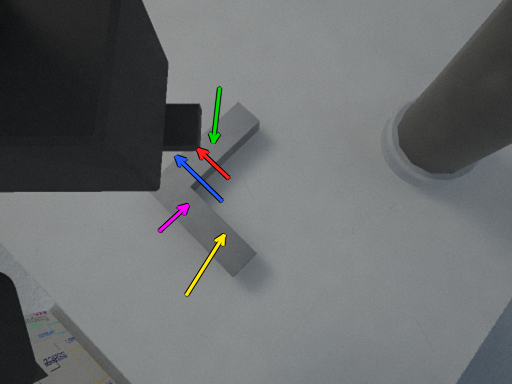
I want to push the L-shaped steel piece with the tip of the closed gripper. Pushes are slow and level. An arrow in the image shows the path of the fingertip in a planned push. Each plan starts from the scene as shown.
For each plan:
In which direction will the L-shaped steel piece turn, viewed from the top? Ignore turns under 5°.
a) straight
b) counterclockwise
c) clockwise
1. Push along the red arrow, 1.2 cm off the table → b
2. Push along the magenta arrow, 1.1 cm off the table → a
